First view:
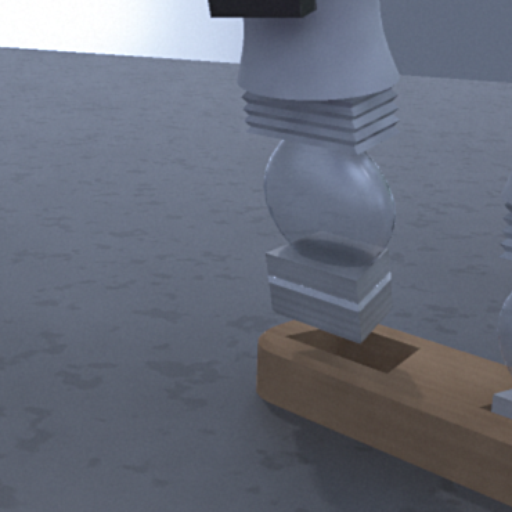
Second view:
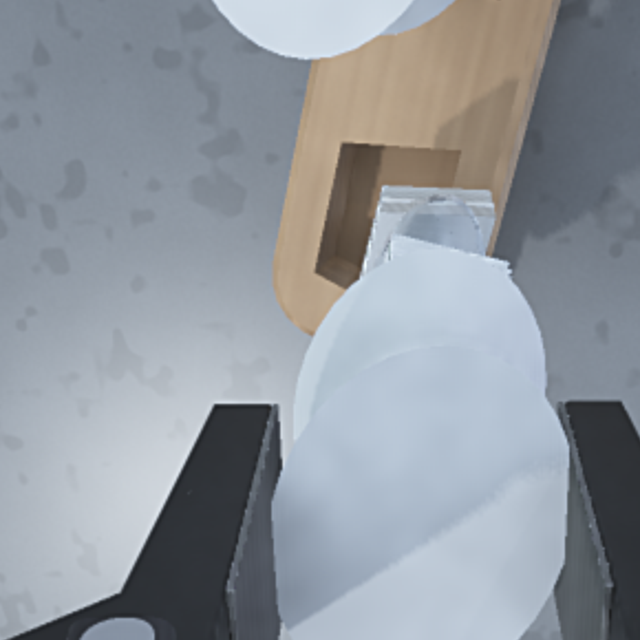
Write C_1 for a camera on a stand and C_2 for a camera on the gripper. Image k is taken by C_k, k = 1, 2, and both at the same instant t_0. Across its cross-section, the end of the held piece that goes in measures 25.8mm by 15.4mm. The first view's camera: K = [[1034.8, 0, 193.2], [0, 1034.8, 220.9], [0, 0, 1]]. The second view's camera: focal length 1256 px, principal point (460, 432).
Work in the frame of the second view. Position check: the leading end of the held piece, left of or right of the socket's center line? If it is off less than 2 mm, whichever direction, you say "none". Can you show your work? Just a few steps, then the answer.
Tip at (417, 257), socket at (382, 225)
Gap along the axis ≈ 9.2 mm
Pushed straight in, it lands at (430, 243)
Its miss has a component of 46.9 px right
Scale that way ≈ 6.18 px/mm
Offset = 46.9 / 6.18 = 7.6 mm
Answer: Right

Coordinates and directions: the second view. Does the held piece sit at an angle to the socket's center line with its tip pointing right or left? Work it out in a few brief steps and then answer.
Tip at (417, 257)
50 mm back along its center line: (418, 388)
If it were straight, that would be at (324, 362)
The difference has a component of 91.3 px right
At about 8.45 px/mm, that's 91.3 / 8.45 = 10.8 mm
Its back end leans asin(10.8 / 50) = 12° that way, so its tip points left
Answer: Left

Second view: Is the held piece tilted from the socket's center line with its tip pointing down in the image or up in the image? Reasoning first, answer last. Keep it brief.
Tip at (417, 257)
50 mm back along its center line: (418, 388)
If it were straight, that would be at (324, 362)
The difference has a component of 23.4 px down in the image
At about 8.2 px/mm, that's 23.4 / 8.2 = 2.9 mm
Its back end leans asin(2.9 / 50) = 3° that way, so its tip points up in the image
Answer: Up

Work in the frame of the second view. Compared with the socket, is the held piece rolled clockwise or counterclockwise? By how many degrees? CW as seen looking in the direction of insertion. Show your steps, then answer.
Across its tip, its midline runs from (370, 245) to (464, 268)
Matched to the socket, that would run from (370, 246) to (464, 268)
So it's rolled about 1° clockwise
Answer: Clockwise, 1°

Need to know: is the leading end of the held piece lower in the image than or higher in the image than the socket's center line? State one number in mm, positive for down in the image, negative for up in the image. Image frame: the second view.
2.5

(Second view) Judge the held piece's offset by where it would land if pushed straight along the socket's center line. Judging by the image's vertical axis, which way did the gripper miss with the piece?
Down
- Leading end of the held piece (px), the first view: (337, 314)
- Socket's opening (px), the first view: (358, 344)
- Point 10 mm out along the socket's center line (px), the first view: (361, 304)
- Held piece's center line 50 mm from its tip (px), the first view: (317, 103)
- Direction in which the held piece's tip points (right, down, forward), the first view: [0.14, 0.91, 0.39]
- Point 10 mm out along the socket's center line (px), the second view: (367, 240)
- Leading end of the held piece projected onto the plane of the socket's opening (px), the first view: (335, 352)
